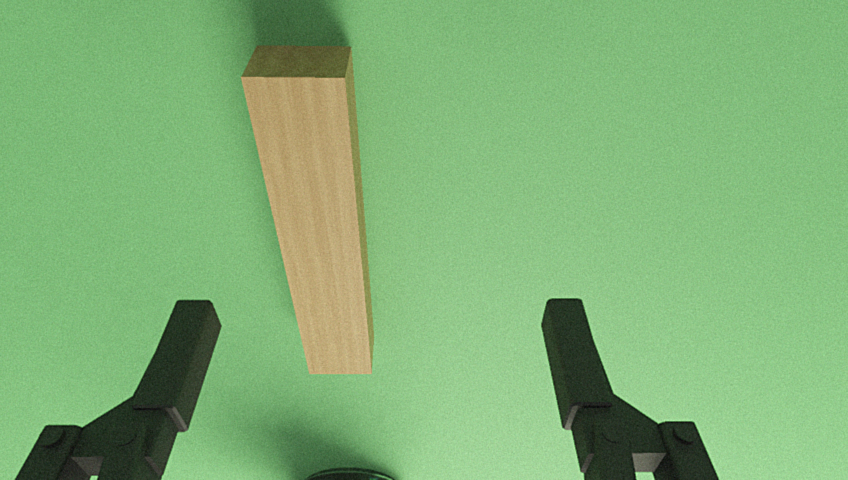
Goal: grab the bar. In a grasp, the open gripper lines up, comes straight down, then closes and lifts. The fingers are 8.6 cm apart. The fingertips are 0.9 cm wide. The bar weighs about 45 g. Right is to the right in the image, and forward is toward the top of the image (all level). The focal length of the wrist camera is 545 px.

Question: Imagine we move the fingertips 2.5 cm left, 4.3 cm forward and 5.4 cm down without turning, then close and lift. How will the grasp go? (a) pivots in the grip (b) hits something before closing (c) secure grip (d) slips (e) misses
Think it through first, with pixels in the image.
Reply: Open fingertips: [138, 65] and [444, 65]
Their height above the table: 0.8 cm
Way in: clear.
The fingers overlap it by 1.1 cm from their tips.
Width at the pads: 2.6 cm
Once gripped, the pads press on it head-on.
Weight: about 45 g
Center of mass: [326, 243], 6.8 cm horizontally from the middle of where it's gripped
The pads can hold that.
Answer: c
